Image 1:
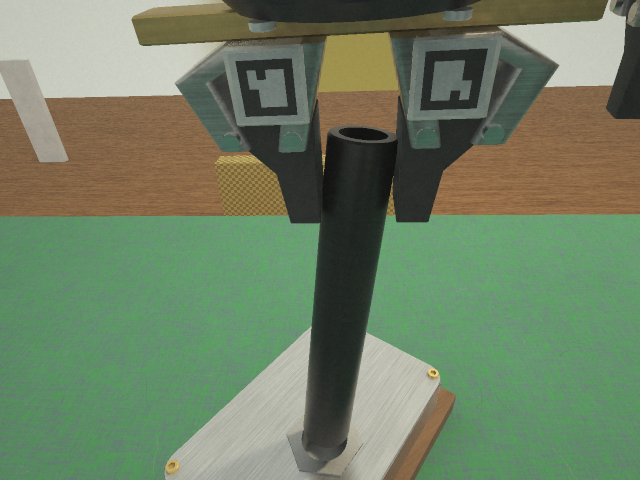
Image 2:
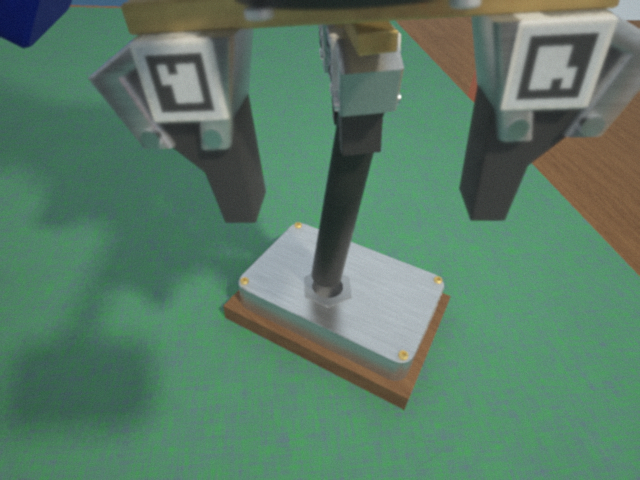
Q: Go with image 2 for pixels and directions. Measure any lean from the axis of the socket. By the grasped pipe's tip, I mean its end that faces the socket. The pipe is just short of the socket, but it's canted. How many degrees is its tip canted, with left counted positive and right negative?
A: +5°

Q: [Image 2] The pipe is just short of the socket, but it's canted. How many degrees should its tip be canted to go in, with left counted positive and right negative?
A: -5°

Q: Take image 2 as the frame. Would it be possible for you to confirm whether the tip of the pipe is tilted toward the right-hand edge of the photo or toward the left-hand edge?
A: It is tilted toward the left-hand edge.

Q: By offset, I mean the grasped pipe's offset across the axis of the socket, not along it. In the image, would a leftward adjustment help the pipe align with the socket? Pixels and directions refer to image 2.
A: No

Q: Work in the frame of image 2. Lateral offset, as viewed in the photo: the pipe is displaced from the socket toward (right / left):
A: Left

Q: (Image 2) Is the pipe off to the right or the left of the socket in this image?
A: The left

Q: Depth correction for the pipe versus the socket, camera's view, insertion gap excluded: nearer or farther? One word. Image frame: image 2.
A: farther

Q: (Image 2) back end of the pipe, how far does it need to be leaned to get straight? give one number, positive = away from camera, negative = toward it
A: +5°

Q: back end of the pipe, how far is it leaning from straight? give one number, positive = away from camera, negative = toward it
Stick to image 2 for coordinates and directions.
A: -5°

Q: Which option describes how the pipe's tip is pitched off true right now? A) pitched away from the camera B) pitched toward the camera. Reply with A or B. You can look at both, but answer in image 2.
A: A
